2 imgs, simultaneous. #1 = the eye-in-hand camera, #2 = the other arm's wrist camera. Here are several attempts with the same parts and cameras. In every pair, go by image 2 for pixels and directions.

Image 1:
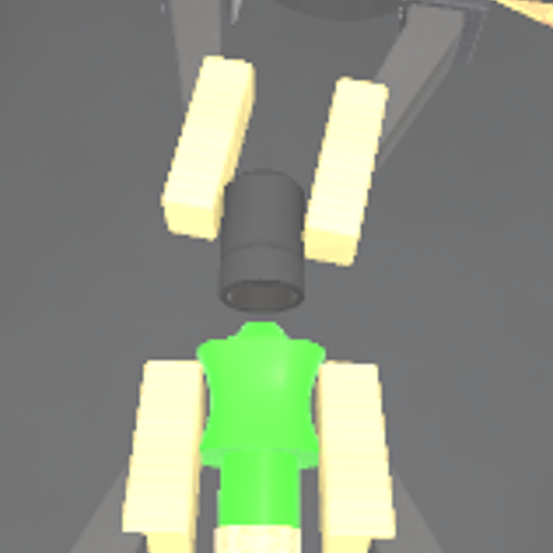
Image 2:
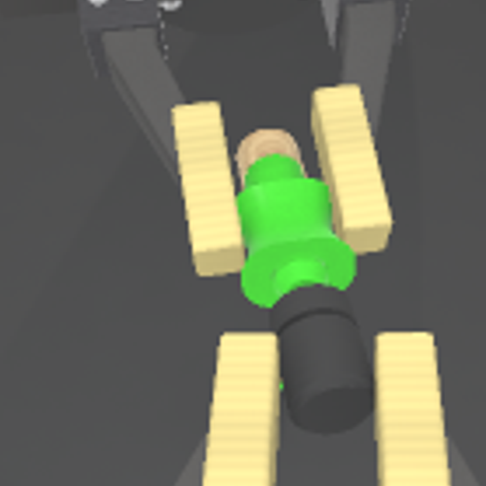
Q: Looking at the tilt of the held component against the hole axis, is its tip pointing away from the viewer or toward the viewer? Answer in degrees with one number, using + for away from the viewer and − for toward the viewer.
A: 0
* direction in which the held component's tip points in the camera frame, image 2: [0.20, 0.72, -0.67]

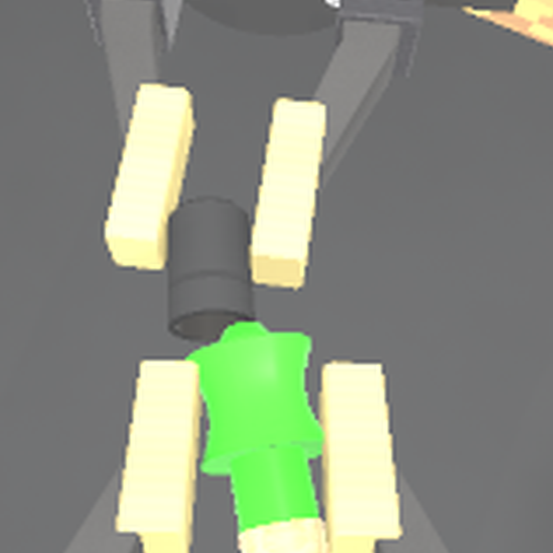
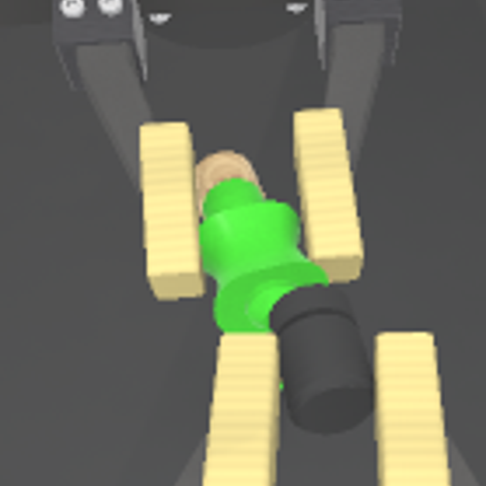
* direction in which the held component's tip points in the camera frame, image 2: [0.32, 0.69, -0.65]

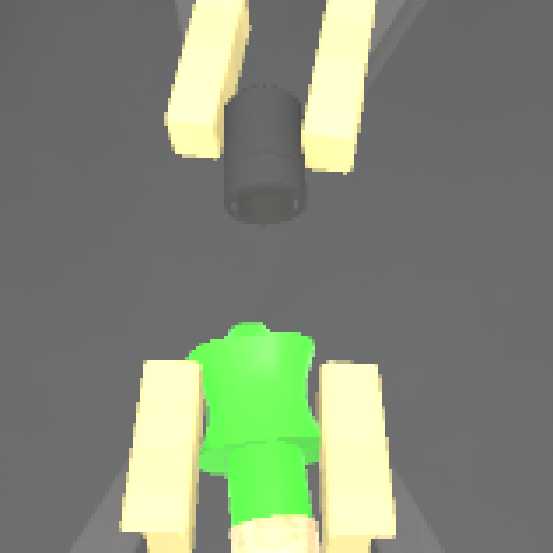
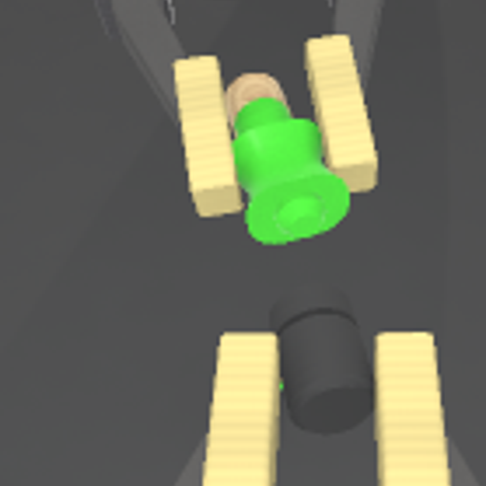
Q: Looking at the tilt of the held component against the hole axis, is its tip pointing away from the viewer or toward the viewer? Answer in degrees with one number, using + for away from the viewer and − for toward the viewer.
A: 6
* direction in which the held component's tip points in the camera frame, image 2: [0.29, 0.75, -0.59]

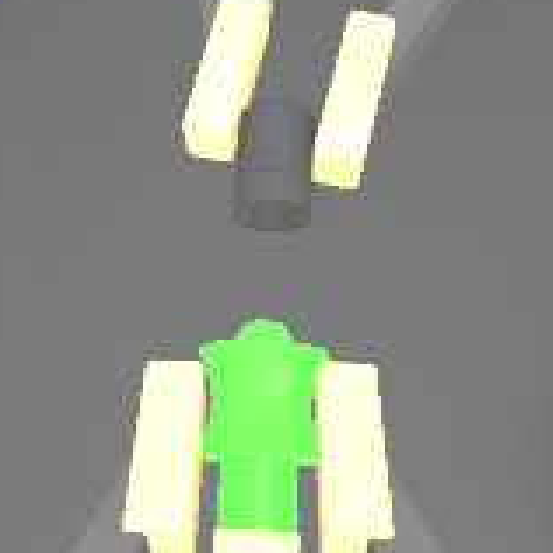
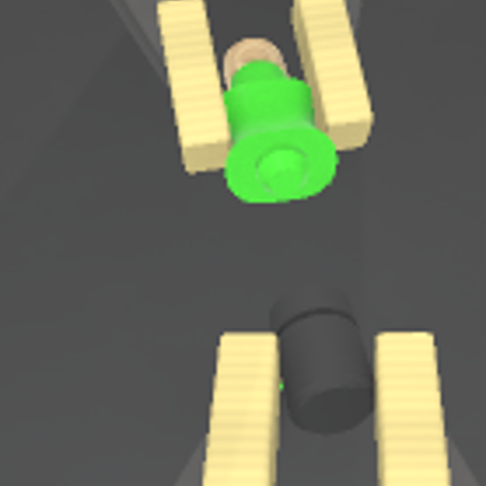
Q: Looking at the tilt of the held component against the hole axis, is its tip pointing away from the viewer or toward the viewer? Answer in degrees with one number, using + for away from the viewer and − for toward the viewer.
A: 0
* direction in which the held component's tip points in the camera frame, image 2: [0.20, 0.72, -0.67]

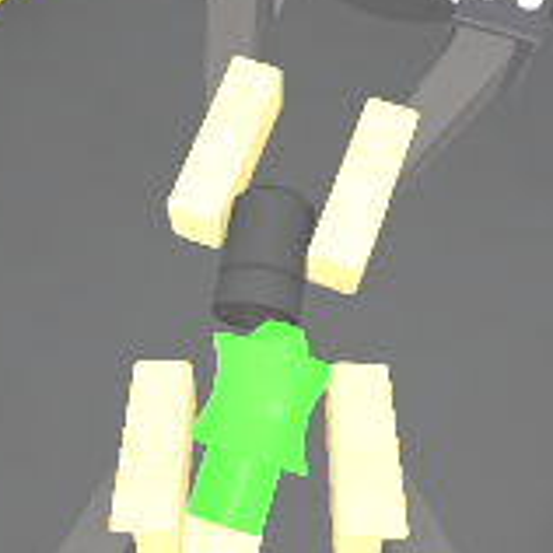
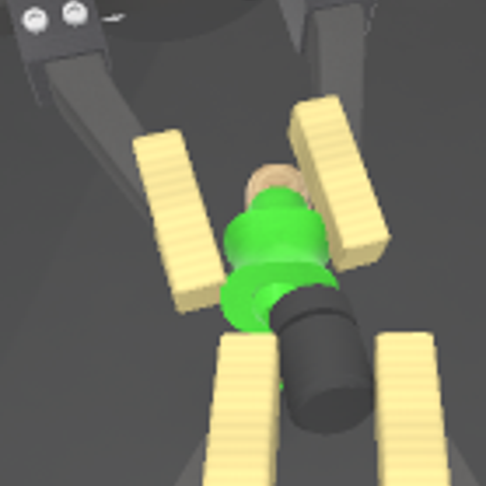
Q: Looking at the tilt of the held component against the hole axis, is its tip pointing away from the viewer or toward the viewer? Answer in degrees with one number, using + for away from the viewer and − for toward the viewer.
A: -8
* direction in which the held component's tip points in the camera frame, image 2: [0.05, 0.64, -0.77]

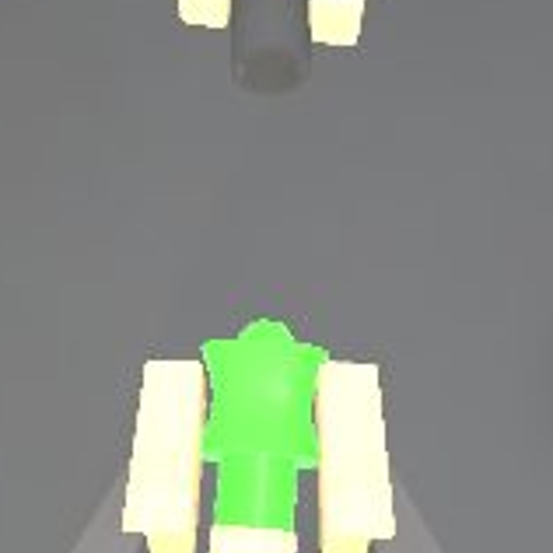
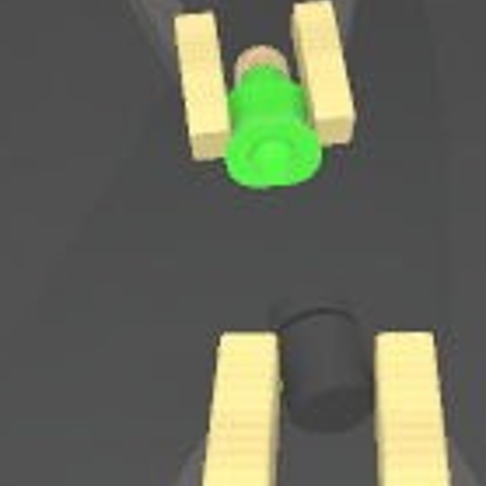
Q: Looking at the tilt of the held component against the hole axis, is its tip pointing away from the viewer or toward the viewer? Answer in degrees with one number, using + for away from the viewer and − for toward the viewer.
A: -2
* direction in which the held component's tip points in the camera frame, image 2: [0.12, 0.71, -0.69]
